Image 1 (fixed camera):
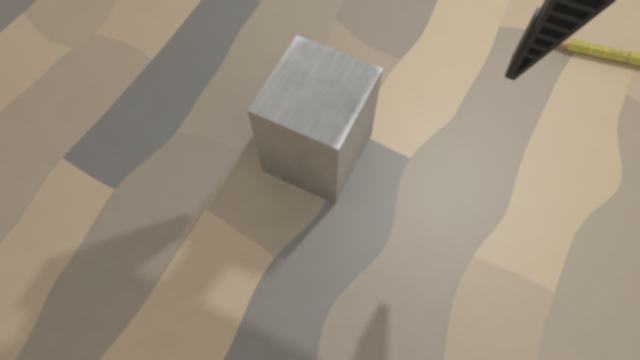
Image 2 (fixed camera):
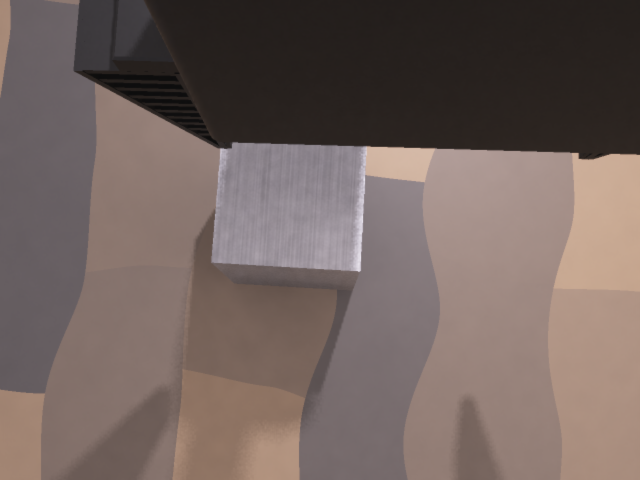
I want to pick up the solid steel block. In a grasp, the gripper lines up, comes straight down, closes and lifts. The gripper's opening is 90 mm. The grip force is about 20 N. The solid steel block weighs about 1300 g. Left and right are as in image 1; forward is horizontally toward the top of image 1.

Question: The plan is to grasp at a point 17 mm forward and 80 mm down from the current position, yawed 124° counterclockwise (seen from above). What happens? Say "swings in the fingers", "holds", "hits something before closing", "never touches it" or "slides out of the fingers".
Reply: slides out of the fingers
